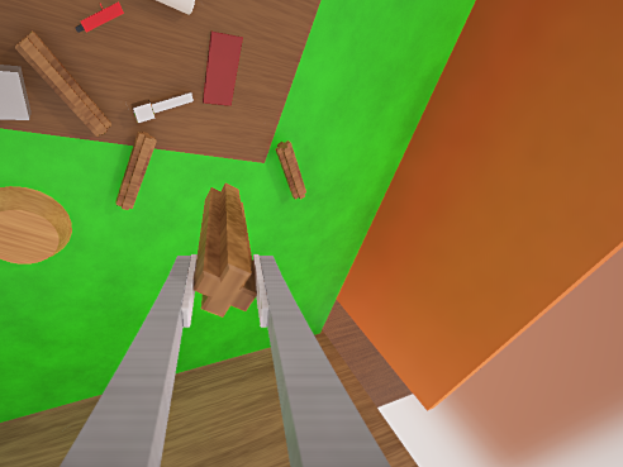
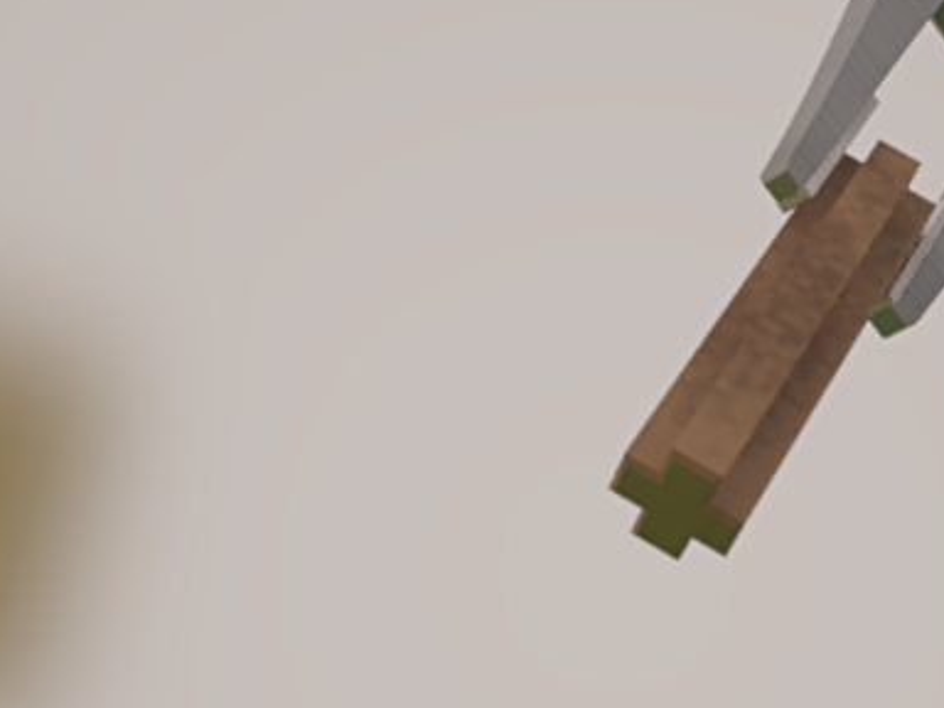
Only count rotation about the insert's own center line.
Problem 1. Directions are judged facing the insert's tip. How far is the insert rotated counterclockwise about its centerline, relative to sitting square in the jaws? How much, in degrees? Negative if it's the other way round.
27
